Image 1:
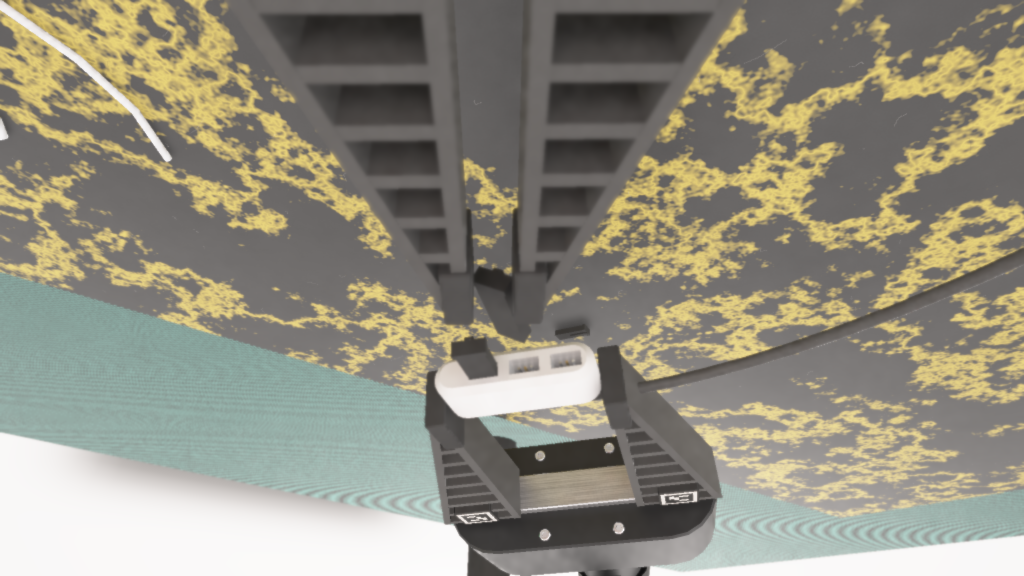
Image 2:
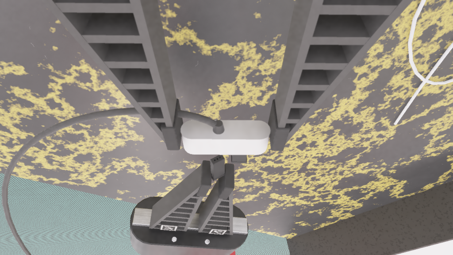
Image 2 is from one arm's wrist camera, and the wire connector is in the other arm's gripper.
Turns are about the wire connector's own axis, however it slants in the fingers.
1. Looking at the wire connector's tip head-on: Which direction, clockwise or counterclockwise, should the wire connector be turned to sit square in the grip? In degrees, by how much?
Clockwise, 31°
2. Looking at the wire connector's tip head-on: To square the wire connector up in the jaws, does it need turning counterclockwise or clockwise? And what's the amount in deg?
Clockwise, 31°
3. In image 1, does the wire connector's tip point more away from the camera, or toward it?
Away
